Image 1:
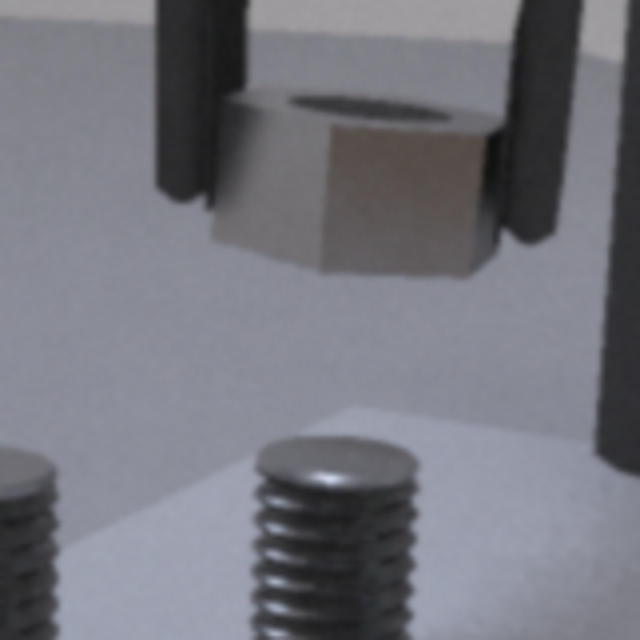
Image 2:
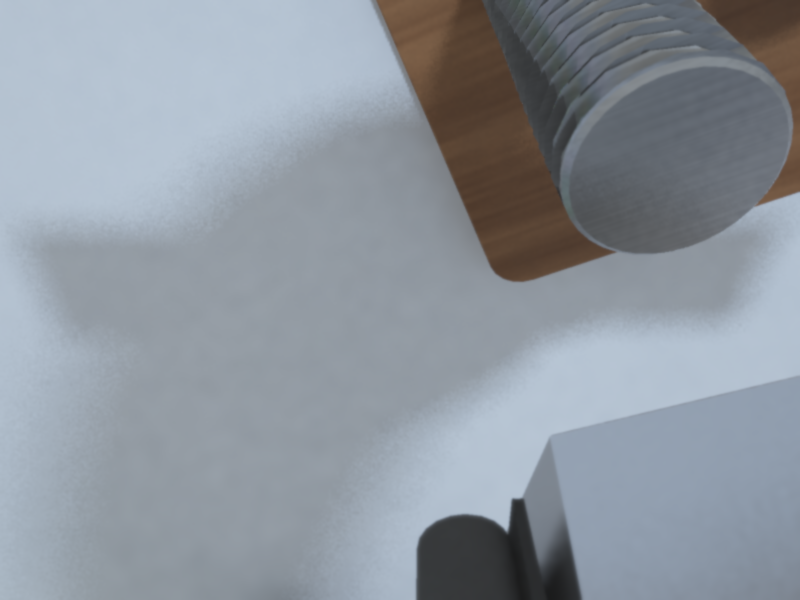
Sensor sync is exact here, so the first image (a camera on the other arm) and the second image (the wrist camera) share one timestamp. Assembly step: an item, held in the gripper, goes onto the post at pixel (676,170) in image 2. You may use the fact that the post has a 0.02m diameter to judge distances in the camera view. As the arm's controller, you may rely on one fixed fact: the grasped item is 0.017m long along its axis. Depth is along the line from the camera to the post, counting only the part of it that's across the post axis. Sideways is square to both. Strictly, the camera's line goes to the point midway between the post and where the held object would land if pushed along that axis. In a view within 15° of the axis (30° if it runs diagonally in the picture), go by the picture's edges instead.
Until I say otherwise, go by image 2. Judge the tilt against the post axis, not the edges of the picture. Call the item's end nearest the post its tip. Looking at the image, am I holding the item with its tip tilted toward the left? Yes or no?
No
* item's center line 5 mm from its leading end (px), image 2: (729, 574)
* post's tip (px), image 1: (338, 455)

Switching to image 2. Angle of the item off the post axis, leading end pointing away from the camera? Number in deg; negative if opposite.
+2
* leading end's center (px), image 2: (707, 516)

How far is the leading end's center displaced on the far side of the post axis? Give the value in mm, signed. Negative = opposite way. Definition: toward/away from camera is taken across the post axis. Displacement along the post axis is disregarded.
+17.3

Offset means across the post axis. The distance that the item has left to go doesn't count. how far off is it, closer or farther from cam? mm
farther, 17.3 mm
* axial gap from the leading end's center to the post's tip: 20.9 mm
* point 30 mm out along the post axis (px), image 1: (349, 197)

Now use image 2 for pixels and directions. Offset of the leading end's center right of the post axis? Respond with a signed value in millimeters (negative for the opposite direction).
-9.9
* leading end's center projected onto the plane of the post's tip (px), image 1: (351, 414)
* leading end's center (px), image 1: (358, 248)
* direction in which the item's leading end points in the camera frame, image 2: [0.00, -0.67, 0.74]
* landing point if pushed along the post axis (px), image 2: (632, 334)
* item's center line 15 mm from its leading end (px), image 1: (369, 125)
